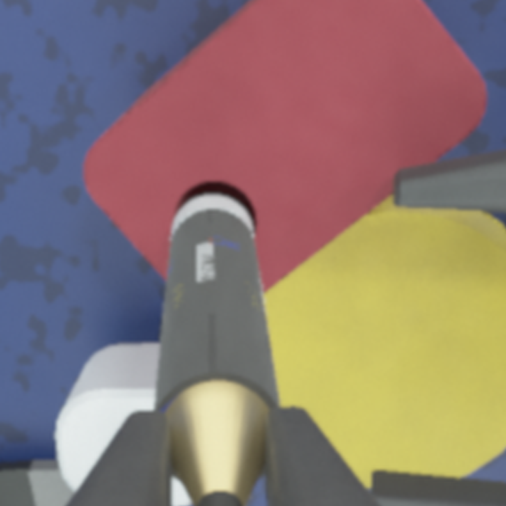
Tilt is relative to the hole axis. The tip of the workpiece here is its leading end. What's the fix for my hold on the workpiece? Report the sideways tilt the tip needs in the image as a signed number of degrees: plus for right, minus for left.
6°

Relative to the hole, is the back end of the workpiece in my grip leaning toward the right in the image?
Yes

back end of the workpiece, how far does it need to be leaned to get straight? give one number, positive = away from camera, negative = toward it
+2°

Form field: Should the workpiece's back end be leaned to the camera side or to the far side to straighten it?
The back end should be leaned 2° to the far side.

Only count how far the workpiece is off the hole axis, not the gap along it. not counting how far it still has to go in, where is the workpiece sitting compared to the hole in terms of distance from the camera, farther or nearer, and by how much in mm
nearer, 2.0 mm

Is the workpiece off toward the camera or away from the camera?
toward the camera

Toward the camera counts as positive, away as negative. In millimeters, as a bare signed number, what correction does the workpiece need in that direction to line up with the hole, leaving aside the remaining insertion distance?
-2.0
